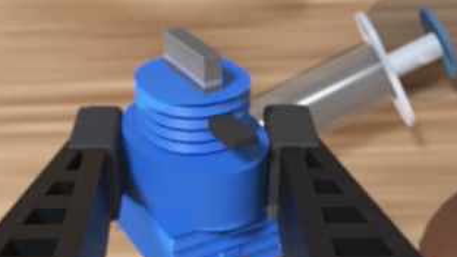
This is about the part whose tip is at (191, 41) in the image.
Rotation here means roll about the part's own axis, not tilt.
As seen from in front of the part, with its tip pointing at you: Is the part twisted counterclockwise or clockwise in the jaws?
counterclockwise
